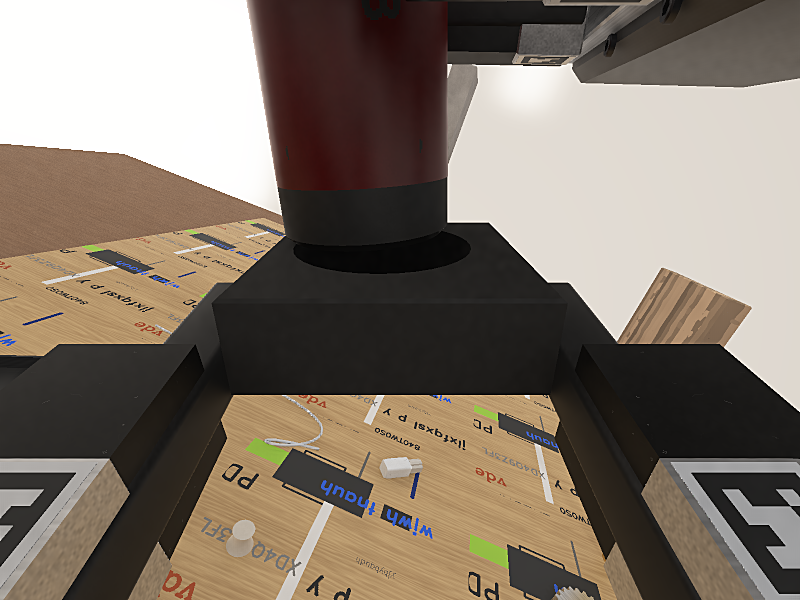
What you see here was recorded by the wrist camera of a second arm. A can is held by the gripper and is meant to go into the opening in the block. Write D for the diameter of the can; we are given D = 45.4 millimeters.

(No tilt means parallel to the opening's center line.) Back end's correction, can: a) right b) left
a
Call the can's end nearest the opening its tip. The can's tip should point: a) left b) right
a
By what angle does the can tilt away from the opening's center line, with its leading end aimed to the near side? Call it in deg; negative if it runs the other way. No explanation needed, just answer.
1
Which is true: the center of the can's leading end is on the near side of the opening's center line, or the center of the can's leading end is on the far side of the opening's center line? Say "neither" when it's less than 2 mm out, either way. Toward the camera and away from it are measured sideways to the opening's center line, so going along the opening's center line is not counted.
far side
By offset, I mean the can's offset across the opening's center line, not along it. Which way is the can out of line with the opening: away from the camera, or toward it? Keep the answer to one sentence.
It is out of line away from the camera.
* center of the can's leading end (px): (367, 231)
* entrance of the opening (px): (382, 244)
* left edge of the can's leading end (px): (295, 236)
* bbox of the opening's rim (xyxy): [293, 225, 470, 273]
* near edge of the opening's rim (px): (385, 273)
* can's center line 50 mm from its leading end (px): (350, 22)
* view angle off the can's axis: 78 degrees
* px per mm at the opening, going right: 3.7
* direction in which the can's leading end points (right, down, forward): [0.05, 0.92, 0.39]
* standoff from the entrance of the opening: 1.9 mm
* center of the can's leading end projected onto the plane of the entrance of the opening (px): (368, 238)
